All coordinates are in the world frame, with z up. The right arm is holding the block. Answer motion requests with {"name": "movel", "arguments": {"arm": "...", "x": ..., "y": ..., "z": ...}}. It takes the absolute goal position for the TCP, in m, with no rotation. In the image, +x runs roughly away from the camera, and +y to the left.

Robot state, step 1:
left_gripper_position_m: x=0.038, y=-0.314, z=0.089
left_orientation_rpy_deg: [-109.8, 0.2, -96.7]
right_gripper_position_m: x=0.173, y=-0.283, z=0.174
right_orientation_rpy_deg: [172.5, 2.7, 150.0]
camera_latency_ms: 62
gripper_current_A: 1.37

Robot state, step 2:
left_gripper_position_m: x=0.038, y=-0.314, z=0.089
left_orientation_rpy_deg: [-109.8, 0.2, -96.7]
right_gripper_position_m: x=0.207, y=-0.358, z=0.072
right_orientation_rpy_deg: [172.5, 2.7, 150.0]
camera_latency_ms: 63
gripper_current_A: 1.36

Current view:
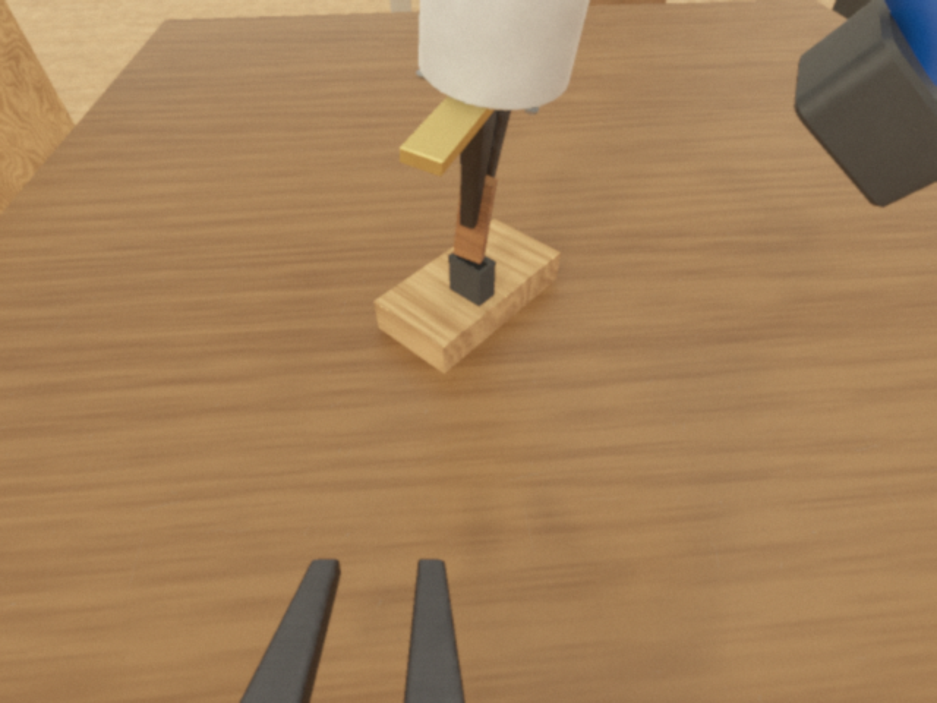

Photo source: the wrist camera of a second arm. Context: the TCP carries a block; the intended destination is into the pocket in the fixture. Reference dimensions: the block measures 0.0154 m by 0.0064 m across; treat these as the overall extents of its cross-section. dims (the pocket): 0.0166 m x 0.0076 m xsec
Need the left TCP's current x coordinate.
0.038 m

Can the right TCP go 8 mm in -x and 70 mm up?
{"name": "movel", "arguments": {"arm": "right", "x": 0.199, "y": -0.358, "z": 0.142}}

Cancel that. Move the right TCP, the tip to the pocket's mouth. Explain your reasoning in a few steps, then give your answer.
Now at x=0.207, y=-0.358, z=0.072
Move by x=0.001, y=-0.002, z=-0.003
x: 0.207 + 0.001 = 0.208
y: -0.358 - 0.002 = -0.360
z: 0.072 - 0.003 = 0.069
Final answer: {"name": "movel", "arguments": {"arm": "right", "x": 0.208, "y": -0.360, "z": 0.069}}
